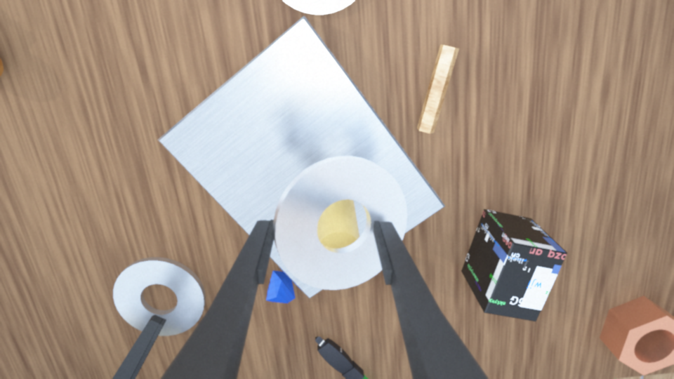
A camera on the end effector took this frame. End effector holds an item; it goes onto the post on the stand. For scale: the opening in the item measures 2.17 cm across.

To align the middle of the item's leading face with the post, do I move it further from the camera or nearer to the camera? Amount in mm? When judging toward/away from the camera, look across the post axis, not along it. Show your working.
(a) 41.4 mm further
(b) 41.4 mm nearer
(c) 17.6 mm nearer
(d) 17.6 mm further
Leading end at [340, 222], post at [339, 252]
Gap along the axis ≈ 8.1 mm
Pushed straight on, it lands at [339, 214]
Its miss has a component of 38.4 px nearer to the camera
Scale that way ≈ 2.18 px/mm
Offset = 38.4 / 2.18 = 17.6 mm
=> d
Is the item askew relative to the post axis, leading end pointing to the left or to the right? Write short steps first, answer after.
Leading end at [340, 222]
10 mm back along its center line: [349, 232]
If it were straight, that would be at [341, 234]
The difference has a component of 8.3 px to the right
At about 2.74 px/mm, that's 8.3 / 2.74 = 3.0 mm
Its rear end leans asin(3.0 / 10) = 17° that way, so its leading end points to the left
=> left
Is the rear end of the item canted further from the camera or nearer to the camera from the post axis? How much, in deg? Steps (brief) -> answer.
Leading end at [340, 222]
10 mm back along its center line: [349, 232]
If it were straight, that would be at [341, 234]
The difference has a component of 1.0 px nearer to the camera
At about 2.45 px/mm, that's 1.0 / 2.45 = 0.4 mm
Its rear end leans asin(0.4 / 10) = 2° that way, so its leading end points further from the camera
=> 2° nearer
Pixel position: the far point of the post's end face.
[340, 272]
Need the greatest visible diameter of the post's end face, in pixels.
46
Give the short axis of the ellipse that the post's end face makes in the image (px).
40
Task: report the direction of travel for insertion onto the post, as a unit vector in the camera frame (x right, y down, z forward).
[-0.03, -0.36, 0.93]
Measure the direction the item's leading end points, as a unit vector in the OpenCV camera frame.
[-0.33, -0.28, 0.90]
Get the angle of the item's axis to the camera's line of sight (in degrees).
29
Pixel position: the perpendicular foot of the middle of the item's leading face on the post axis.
[340, 262]
